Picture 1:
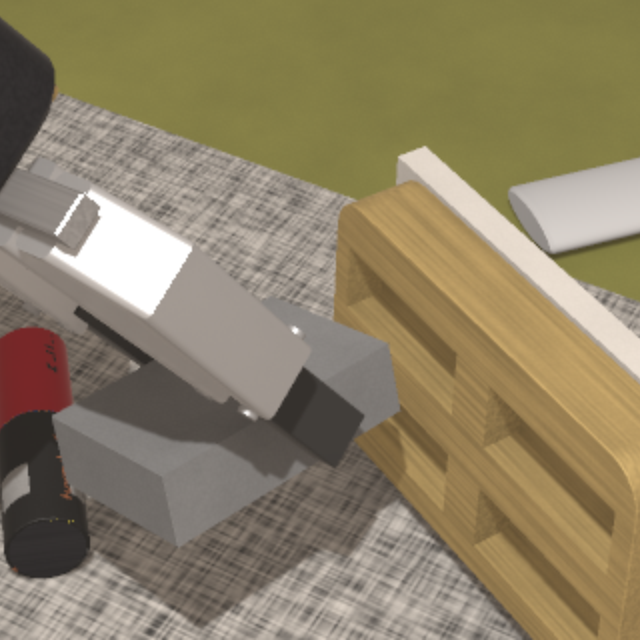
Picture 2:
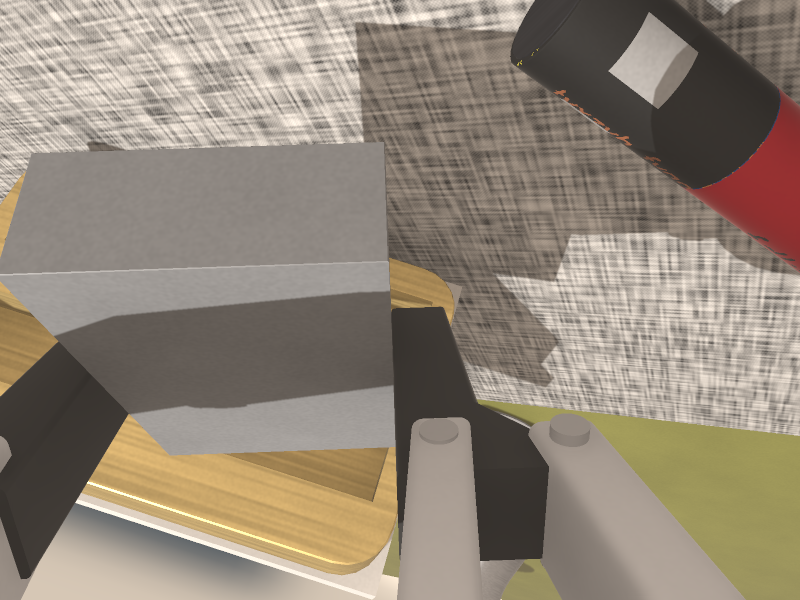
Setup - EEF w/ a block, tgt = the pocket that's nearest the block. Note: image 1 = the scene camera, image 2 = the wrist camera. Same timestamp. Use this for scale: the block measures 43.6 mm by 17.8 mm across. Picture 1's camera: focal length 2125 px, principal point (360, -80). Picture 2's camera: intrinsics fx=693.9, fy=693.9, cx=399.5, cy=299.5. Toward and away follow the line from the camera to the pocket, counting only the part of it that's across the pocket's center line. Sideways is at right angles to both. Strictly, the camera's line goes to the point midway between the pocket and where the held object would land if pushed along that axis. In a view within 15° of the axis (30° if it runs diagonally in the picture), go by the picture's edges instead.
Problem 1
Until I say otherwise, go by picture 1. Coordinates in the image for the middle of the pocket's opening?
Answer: (399, 329)
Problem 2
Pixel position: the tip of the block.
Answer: (334, 351)
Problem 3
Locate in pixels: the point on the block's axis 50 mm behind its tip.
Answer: (169, 447)
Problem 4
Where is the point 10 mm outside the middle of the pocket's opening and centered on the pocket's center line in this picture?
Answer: (365, 343)
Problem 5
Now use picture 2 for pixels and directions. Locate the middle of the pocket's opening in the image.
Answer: (289, 428)
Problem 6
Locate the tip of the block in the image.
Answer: (285, 407)
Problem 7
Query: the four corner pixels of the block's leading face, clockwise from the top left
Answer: (181, 371), (393, 363), (396, 447), (170, 455)
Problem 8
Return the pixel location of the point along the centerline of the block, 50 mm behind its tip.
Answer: (230, 275)
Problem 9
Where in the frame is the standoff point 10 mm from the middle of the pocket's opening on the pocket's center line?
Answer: (288, 413)
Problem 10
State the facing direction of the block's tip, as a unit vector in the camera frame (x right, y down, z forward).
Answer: [0.01, 0.50, 0.87]
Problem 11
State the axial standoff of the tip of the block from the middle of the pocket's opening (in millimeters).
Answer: 19.1 mm
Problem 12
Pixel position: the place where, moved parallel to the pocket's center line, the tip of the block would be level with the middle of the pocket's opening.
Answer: (286, 435)
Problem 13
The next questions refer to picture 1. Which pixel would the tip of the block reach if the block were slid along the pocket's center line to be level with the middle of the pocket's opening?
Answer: (399, 323)
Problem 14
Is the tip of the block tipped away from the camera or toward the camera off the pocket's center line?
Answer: Away
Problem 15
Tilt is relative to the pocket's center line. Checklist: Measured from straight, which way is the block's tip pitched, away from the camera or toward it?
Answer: The tip is pitched 5.7° away from the camera.
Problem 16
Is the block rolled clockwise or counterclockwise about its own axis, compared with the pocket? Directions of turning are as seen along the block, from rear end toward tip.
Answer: Counterclockwise
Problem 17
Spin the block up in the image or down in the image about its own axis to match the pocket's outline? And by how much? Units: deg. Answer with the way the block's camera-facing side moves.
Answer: Down, 18.0°
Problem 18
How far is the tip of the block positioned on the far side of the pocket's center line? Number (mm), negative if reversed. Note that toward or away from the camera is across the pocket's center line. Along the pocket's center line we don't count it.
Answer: -1.4
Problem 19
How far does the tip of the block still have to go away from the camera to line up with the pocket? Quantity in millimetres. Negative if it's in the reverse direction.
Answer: 1.4
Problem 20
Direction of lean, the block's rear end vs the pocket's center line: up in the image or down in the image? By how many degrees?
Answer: Down, 6.0°
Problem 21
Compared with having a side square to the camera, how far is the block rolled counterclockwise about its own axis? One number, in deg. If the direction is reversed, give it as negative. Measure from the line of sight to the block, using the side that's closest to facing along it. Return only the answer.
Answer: -33.3
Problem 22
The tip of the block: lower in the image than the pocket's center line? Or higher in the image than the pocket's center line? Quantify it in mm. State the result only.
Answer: Higher, 1.3 mm
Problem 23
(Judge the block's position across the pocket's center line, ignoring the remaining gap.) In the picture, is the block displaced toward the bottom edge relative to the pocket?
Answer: No
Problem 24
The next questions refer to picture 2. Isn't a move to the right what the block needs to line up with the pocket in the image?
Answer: Yes
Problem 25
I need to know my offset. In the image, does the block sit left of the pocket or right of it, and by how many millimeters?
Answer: Left of it, 0.7 mm
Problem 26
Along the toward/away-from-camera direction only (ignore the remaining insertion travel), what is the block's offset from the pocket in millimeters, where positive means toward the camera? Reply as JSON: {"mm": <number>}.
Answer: {"mm": 1.7}
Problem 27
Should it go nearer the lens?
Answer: No
